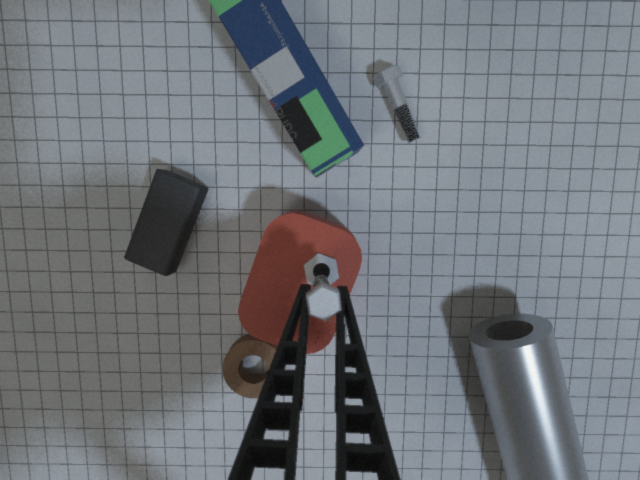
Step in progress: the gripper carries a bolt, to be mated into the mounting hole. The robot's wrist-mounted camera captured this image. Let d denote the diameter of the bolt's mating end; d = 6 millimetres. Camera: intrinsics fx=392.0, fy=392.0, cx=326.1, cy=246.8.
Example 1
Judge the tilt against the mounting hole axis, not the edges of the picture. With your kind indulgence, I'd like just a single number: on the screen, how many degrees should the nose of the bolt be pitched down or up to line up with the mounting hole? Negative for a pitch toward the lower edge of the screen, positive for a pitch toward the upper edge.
+2°
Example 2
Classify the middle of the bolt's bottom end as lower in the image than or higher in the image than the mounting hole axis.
lower
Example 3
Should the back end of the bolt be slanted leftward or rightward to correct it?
It should be slanted leftward.
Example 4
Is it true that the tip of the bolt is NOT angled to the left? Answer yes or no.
no
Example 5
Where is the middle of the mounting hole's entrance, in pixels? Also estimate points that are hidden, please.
(321, 271)
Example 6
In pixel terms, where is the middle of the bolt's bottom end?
(320, 282)
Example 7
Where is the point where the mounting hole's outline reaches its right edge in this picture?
(330, 271)
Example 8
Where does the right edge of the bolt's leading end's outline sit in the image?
(329, 282)
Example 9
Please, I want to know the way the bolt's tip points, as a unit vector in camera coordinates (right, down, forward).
[-0.04, -0.12, 0.99]
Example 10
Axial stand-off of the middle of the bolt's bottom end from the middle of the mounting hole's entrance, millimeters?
Unclear from nearly end-on: roughly 0 to 7 mm. A look from the side would settle it.
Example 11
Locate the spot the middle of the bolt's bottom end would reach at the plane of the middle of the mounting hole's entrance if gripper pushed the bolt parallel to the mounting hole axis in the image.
(321, 281)
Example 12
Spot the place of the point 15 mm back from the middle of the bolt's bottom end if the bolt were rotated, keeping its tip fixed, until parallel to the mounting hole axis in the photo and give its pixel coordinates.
(320, 294)
